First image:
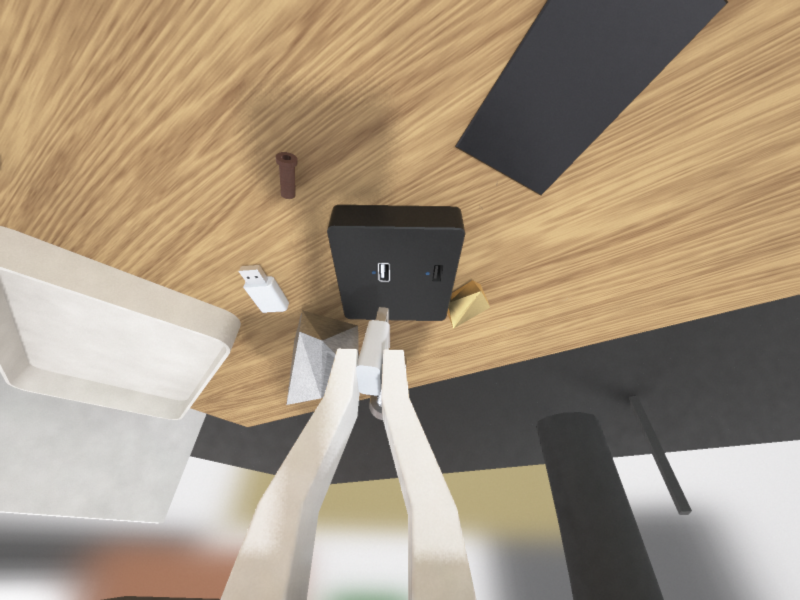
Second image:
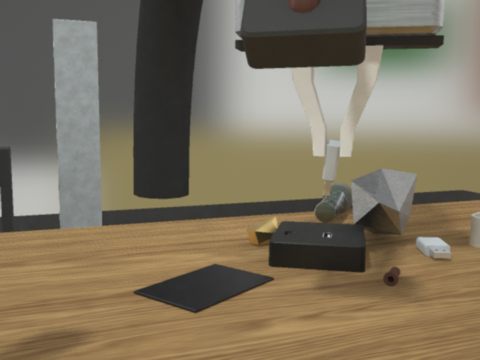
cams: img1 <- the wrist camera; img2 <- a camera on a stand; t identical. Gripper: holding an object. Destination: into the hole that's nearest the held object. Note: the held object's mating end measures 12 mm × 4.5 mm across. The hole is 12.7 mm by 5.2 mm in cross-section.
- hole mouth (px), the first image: (384, 272)
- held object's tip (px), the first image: (383, 316)
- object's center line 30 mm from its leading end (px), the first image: (372, 367)
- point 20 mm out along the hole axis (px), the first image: (382, 301)
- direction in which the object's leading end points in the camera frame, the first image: [0.13, -0.67, 0.73]
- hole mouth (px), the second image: (327, 235)
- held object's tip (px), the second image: (326, 193)
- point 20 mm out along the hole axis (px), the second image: (328, 207)
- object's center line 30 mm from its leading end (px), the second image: (332, 152)
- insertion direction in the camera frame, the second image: [-0.01, 0.99, 0.12]
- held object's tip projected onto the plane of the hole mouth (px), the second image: (325, 235)
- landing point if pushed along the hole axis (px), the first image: (386, 270)
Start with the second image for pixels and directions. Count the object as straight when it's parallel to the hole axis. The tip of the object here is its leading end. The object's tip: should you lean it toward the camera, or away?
toward
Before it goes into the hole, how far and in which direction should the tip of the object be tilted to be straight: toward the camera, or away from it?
10.2° toward the camera
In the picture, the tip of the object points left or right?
left
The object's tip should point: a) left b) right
b
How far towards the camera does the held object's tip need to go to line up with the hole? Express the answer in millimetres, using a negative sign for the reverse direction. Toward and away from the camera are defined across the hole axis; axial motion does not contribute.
-1
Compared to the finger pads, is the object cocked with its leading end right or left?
left
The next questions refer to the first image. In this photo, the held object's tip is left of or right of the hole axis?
right
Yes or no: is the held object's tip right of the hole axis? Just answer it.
yes
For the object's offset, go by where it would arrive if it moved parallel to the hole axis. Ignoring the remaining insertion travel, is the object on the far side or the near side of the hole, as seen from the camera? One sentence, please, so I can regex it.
It is on the near side.
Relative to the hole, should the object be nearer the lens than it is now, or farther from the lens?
Farther
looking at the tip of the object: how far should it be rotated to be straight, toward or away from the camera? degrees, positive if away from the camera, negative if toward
-9.6°
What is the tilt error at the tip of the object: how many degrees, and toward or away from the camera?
9.6° away from the camera
